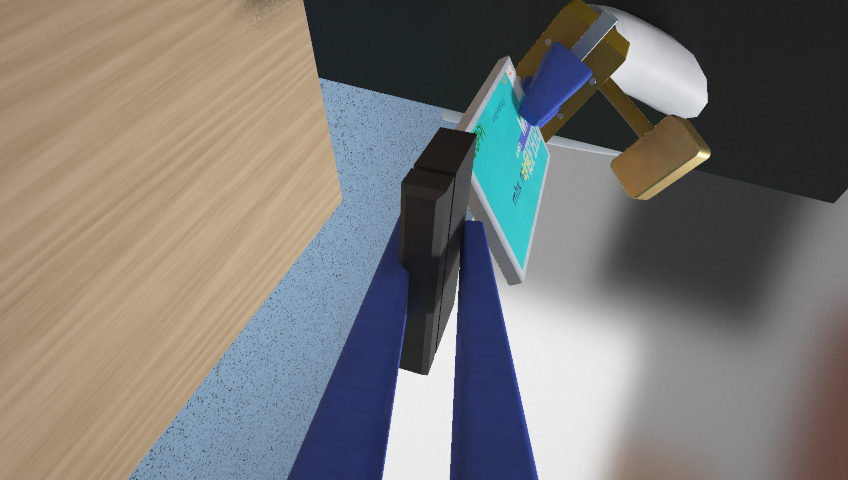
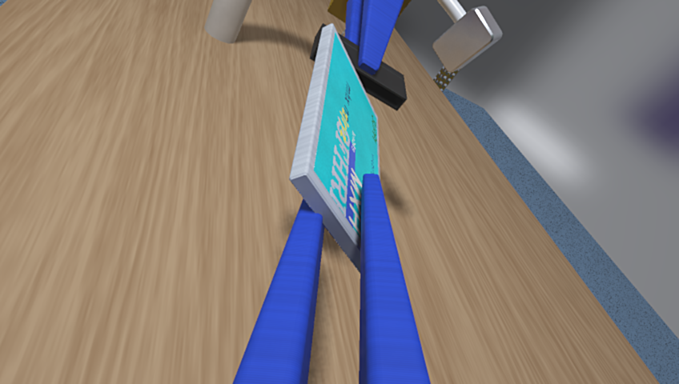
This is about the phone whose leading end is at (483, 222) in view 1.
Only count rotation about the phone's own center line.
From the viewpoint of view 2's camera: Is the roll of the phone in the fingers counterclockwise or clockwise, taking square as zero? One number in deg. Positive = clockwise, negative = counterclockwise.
-28
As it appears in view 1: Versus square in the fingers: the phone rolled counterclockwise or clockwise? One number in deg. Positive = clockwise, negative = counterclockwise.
+28
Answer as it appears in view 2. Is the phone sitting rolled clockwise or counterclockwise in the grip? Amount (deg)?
counterclockwise, 28°
